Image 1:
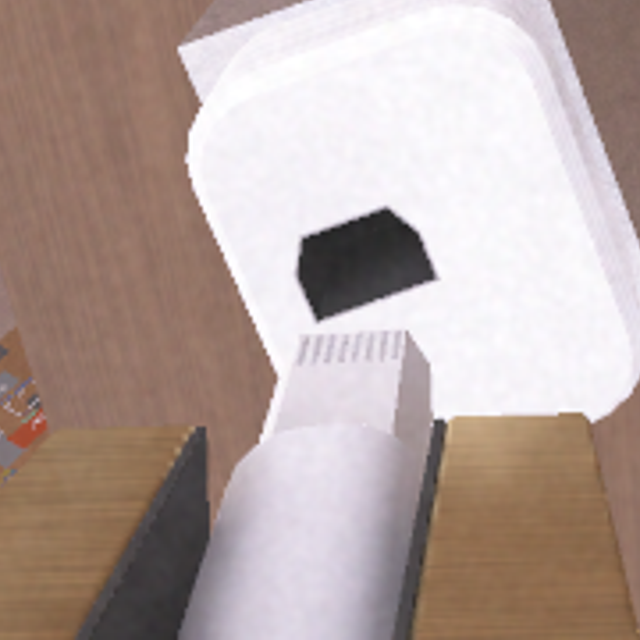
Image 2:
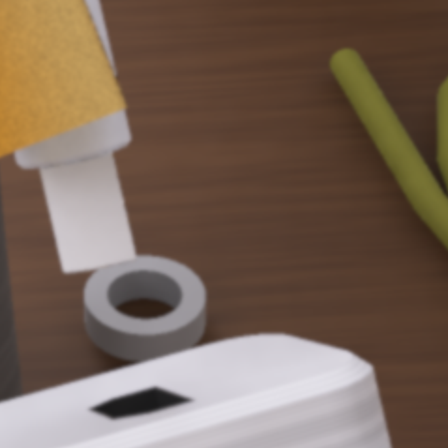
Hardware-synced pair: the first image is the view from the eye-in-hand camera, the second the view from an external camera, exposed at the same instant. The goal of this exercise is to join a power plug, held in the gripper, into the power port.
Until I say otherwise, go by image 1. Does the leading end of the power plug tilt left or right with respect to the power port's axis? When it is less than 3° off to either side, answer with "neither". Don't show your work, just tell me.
neither
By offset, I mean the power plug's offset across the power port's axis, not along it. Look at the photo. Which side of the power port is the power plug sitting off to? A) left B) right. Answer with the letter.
B
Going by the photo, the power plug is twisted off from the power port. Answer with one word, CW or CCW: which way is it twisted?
CW
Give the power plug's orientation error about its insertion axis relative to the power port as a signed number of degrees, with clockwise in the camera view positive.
18°
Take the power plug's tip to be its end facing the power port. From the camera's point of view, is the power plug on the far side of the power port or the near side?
The near side
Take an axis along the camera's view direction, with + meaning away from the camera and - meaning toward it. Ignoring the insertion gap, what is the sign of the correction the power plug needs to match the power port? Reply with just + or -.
+
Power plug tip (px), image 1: (356, 376)
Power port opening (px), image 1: (360, 261)
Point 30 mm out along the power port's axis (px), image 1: (306, 504)
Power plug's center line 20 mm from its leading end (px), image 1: (315, 589)
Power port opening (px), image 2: (137, 404)
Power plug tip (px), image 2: (99, 260)
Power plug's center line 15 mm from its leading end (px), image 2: (71, 140)
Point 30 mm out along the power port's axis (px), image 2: (81, 162)
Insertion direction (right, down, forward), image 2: [0.23, 0.97, 0.03]
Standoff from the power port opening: 17.6 mm
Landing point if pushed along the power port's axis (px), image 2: (132, 401)
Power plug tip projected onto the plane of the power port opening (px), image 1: (380, 254)
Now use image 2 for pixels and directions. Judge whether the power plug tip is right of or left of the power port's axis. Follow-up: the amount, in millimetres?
Left, 0.6 mm
